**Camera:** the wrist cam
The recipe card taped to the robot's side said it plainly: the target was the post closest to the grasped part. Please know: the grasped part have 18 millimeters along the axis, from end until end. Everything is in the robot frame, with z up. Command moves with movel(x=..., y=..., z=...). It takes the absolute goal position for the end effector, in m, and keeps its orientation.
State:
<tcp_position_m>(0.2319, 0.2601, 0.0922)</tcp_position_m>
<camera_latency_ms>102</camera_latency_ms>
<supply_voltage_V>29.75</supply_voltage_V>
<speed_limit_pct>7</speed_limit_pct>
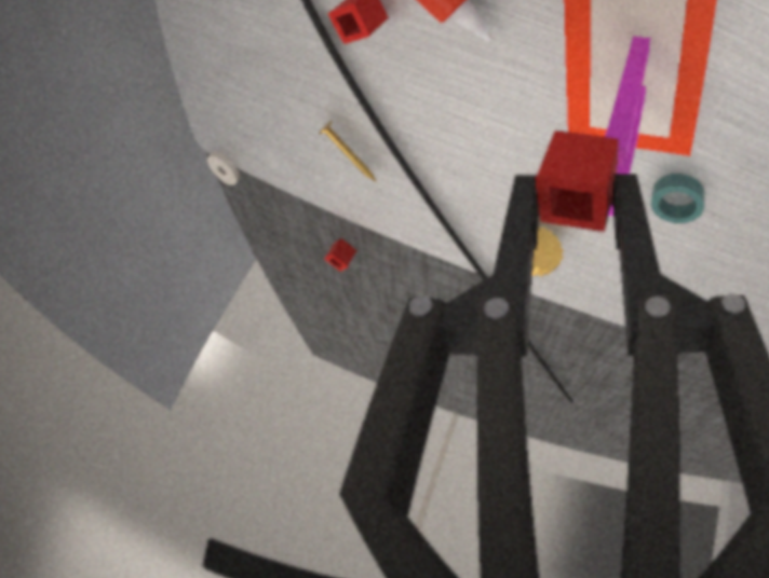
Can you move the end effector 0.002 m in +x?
movel(x=0.2339, y=0.2601, z=0.0922)
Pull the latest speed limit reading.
7%
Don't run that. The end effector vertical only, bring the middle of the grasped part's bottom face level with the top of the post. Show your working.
Now at (0.2319, 0.2601, 0.0922)
Move by (0.0000, 0.0000, -0.0067)
x: 0.2319 + 0.0000 = 0.2319
y: 0.2601 + 0.0000 = 0.2601
z: 0.0922 - 0.0067 = 0.0855
Answer: movel(x=0.2319, y=0.2601, z=0.0855)
